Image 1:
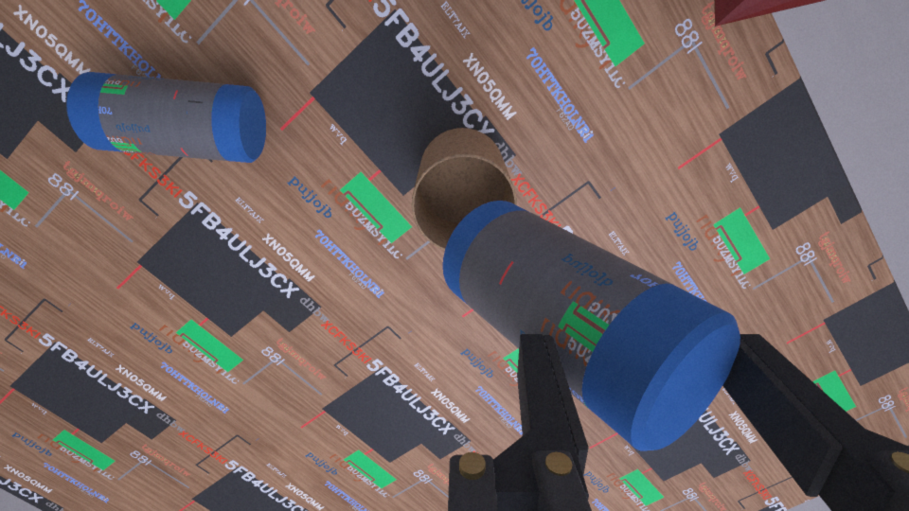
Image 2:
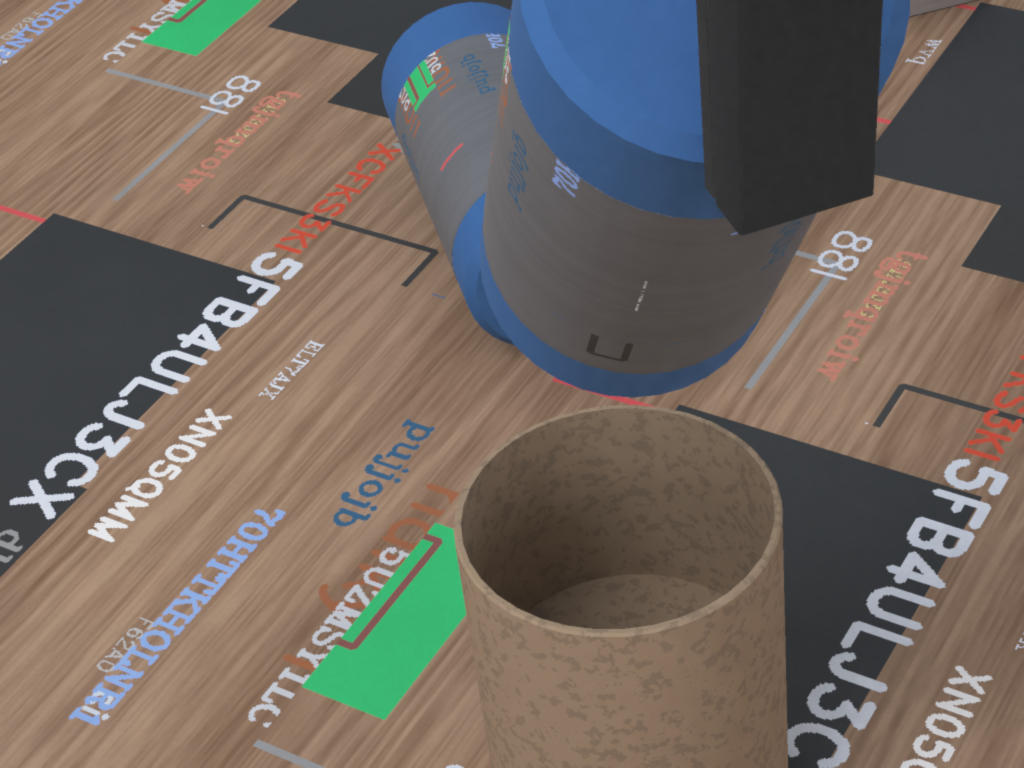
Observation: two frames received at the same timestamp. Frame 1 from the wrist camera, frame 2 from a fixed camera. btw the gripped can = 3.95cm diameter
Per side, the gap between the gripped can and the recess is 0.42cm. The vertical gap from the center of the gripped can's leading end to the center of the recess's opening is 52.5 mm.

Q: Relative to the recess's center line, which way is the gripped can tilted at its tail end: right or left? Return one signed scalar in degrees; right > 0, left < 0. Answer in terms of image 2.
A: 8

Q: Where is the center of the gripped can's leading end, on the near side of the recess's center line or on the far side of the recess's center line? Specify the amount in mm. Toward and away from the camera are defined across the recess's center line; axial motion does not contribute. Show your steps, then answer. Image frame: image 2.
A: Image 2: leading end at (624, 261), recess at (616, 512)
Image 1: leading end at (484, 249), recess at (464, 206)
Let g be the gap along the axis, d the offset away from image 2's camera, and s the offset to the right in image 2
s ≈ 4.2 mm
In image 2 it looks 33.6 mm out along the axis: 0.71 g + 0.7 d - 0.01 s = 33.6
In image 1 it looks 6.8 mm across the axis (right is positive): -0.92 d + 0.39 s = 6.8
Solving: g = 52.9 mm, d = -5.6 mm
=> Near side, 5.6 mm

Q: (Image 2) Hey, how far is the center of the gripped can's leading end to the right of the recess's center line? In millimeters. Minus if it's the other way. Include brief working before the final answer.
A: Leading end at (624, 261), recess at (616, 512)
Gap along the axis ≈ 52.5 mm
Pushed straight in, it lands at (646, 536)
Its miss has a component of 27.5 px right
Scale that way ≈ 6.6 px/mm
Offset = 27.5 / 6.6 = 4.2 mm
=> 4.2

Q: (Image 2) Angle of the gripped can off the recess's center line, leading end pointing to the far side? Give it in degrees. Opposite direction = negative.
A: 33
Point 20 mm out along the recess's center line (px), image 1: (465, 222)
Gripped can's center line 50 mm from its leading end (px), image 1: (587, 318)
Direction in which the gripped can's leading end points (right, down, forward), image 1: [-0.55, -0.41, 0.73]
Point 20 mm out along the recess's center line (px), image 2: (607, 415)
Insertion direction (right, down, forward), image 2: [0.09, 0.75, 0.65]
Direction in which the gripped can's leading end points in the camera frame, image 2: [-0.07, 0.30, 0.95]
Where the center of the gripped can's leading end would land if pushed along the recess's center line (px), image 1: (478, 202)

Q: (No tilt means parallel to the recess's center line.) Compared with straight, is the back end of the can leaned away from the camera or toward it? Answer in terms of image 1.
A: Away from the camera

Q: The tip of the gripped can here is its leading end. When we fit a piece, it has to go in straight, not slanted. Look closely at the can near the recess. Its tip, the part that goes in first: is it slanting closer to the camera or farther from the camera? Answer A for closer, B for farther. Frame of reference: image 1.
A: A

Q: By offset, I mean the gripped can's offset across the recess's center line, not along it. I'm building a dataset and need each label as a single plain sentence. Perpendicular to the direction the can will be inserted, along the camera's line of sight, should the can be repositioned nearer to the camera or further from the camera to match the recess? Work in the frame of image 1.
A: It should be repositioned further from the camera.

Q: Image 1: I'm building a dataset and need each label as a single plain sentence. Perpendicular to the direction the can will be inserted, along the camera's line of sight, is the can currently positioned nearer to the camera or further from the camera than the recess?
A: It is positioned nearer to the camera.
